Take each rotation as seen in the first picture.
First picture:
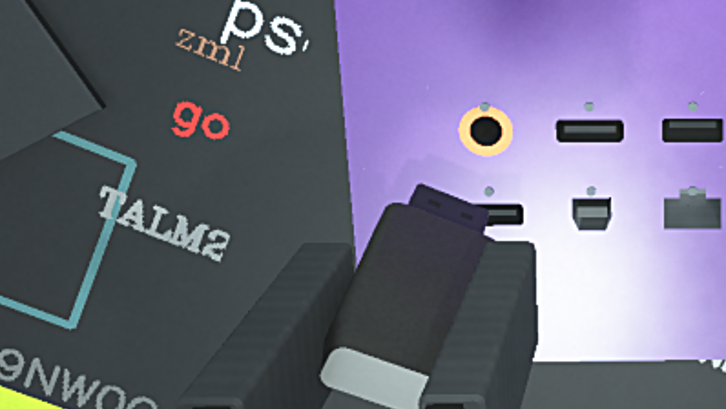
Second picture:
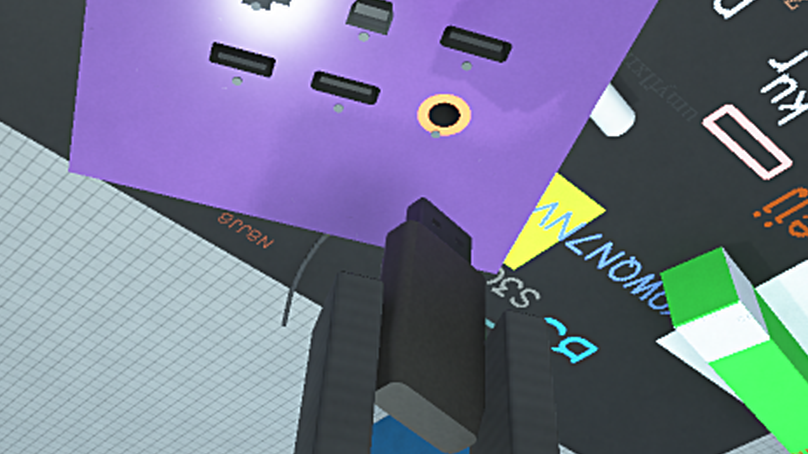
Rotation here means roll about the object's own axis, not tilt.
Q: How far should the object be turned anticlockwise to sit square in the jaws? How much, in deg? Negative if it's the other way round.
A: 27.8
